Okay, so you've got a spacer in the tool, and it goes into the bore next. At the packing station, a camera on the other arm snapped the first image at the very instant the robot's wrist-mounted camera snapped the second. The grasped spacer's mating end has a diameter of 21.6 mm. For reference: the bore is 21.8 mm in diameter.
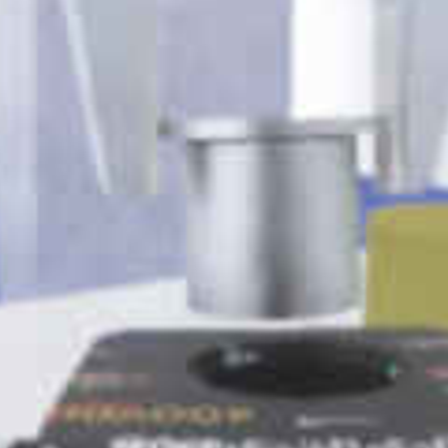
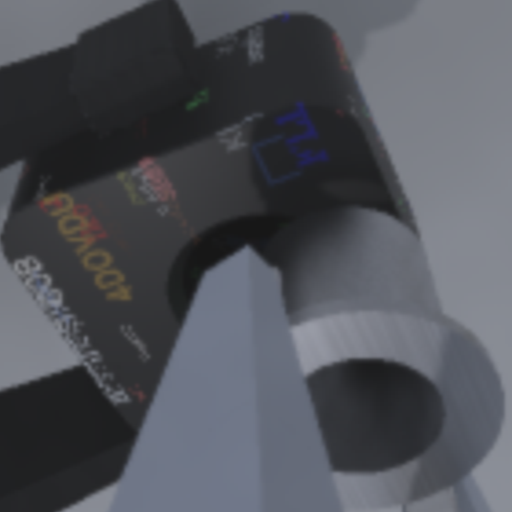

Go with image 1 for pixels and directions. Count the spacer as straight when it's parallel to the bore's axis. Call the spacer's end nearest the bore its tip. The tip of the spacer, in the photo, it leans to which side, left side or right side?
right
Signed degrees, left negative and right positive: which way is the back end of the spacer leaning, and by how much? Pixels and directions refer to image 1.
-2°
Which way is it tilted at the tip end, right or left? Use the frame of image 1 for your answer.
right
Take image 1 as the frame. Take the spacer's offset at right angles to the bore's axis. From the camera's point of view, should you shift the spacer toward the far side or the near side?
The near side
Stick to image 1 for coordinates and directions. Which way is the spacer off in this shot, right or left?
It's off to the left.
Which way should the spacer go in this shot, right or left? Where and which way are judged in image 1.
It should go right.
